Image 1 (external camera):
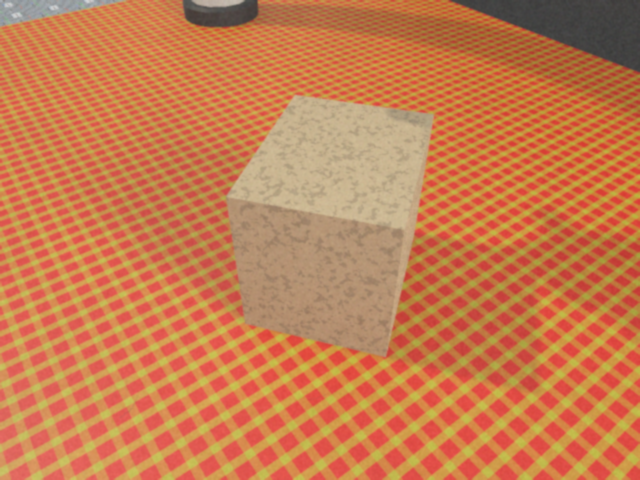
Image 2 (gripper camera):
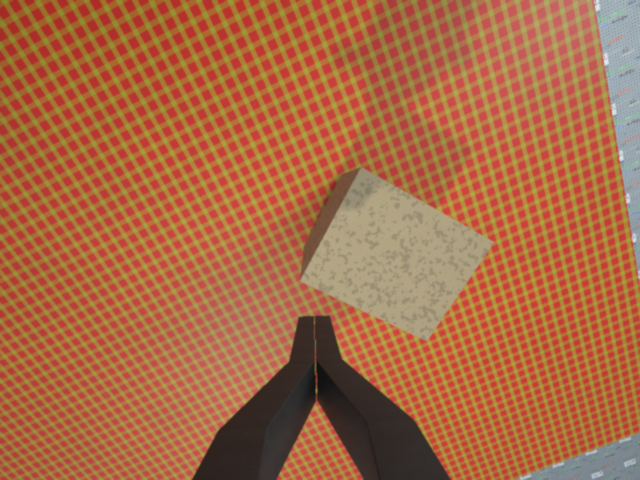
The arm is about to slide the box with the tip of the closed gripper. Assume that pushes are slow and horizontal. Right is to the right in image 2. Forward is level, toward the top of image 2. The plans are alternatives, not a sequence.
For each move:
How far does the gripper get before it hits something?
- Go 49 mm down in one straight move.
All the way
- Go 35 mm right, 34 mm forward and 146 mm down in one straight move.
About 67 mm
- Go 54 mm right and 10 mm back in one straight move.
All the way
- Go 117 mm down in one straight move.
About 64 mm
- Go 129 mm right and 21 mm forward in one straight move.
All the way
